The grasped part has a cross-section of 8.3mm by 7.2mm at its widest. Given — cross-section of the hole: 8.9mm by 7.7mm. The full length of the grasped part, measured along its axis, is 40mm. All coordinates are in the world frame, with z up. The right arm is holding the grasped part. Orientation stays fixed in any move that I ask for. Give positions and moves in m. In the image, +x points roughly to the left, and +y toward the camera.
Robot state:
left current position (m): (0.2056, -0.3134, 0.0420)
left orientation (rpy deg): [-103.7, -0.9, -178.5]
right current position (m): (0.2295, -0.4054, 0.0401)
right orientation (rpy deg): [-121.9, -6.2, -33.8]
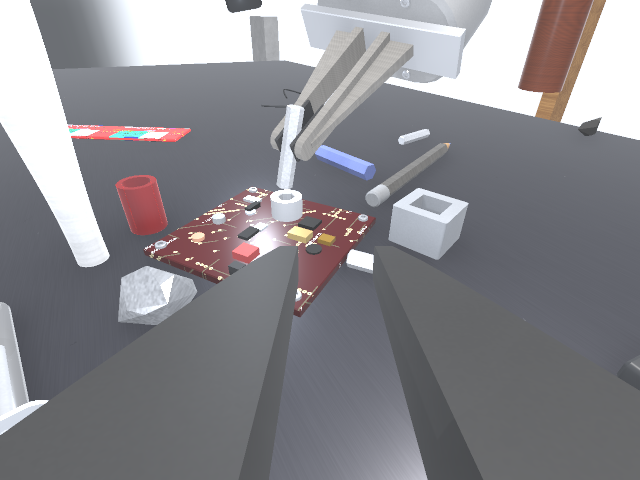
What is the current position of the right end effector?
(0.2295, -0.4054, 0.0401)
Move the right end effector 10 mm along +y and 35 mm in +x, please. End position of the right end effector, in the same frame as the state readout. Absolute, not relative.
(0.2645, -0.3954, 0.0401)
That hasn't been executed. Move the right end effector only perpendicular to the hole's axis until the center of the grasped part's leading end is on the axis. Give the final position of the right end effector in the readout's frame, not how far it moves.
(0.2288, -0.4067, 0.0401)
